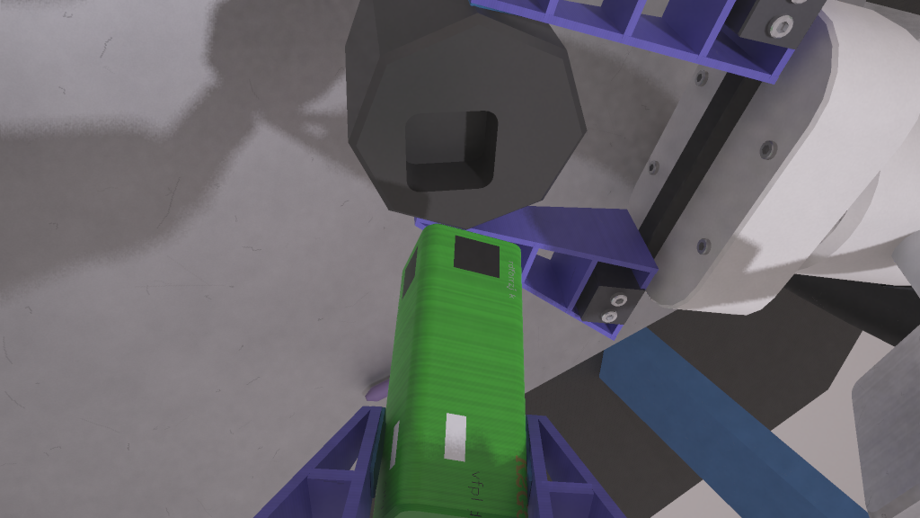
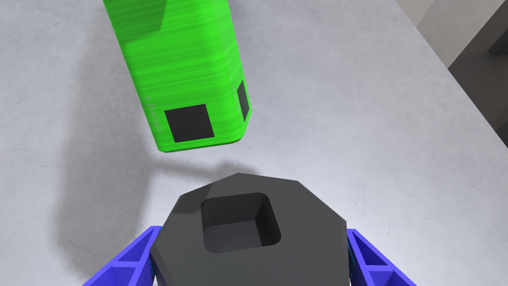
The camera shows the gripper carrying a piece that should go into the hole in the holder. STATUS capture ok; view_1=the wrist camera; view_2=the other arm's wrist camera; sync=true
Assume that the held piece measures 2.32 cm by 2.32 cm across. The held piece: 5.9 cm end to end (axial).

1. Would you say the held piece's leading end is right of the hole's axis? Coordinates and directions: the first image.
No

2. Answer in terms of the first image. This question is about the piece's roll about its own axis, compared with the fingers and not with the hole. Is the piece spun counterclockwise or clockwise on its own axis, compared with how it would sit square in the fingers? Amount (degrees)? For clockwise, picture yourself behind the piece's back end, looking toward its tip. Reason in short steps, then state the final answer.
Across its tip, its midline runs from (416, 249) to (501, 270)
Square in the fingers, that would run from (414, 257) to (505, 262)
So it's rolled about 18° clockwise
Answer: Clockwise, 18°

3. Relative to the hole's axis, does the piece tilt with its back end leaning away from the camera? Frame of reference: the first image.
Yes

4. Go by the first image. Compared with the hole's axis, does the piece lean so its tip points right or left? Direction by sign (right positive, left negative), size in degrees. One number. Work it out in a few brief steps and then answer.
Tip at (459, 259)
50 mm back along its center line: (449, 477)
If it were straight, that would be at (504, 453)
The difference has a component of 61.8 px left
At about 5.59 px/mm, that's 61.8 / 5.59 = 11.1 mm
Its back end leans asin(11.1 / 50) = 13° that way, so its tip points right
Answer: 13

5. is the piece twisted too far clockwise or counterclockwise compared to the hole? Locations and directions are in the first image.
clockwise

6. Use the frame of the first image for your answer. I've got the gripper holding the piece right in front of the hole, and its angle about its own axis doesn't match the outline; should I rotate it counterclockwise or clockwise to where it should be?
Rotate it 17° counterclockwise.

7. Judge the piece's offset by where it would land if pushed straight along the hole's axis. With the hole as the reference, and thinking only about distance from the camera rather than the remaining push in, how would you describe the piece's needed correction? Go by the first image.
Closer to the camera

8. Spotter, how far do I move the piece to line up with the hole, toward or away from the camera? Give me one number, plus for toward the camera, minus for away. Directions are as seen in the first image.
+7.1 mm
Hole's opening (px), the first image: (451, 153)
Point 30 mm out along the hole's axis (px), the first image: (469, 223)
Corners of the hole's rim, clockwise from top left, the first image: (404, 114), (499, 110), (492, 187), (406, 193)
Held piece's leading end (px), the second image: (208, 130)
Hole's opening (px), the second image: (239, 219)
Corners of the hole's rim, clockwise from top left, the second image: (199, 199), (266, 191), (284, 243), (205, 255)
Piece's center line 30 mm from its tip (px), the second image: (176, 18)
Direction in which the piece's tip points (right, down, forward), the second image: [0.21, 0.89, 0.41]
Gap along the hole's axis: 33.5 mm
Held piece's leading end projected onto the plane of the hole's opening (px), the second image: (214, 217)
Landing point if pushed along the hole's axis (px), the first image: (441, 178)

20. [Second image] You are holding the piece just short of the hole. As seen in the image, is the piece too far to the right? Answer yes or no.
No

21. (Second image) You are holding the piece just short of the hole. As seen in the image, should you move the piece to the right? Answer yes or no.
Yes
